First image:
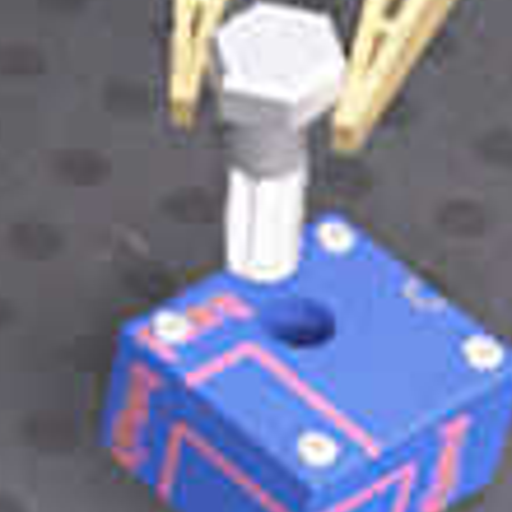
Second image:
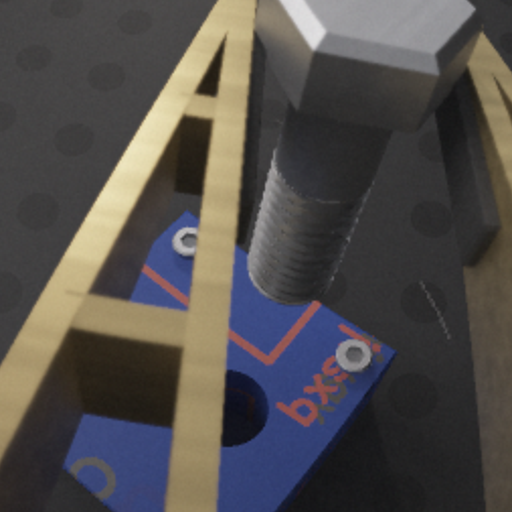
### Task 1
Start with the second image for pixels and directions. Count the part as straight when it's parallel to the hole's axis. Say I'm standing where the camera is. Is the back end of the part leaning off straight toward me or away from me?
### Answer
Away

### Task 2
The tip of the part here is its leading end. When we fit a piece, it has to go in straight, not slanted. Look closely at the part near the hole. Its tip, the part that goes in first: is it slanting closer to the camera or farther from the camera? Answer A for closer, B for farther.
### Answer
A

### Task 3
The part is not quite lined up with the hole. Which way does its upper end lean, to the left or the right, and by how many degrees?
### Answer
To the right, 6°

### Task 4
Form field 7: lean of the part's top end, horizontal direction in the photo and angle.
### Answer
Right, 6°

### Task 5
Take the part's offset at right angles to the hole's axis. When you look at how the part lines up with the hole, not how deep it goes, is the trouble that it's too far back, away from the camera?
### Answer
Yes

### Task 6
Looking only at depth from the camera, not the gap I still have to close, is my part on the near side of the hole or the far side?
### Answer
It's on the far side.

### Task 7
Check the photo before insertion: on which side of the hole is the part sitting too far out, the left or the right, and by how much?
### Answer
The right, 7.2 mm

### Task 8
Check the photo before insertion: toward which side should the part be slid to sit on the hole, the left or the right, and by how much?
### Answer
The left, 7.2 mm
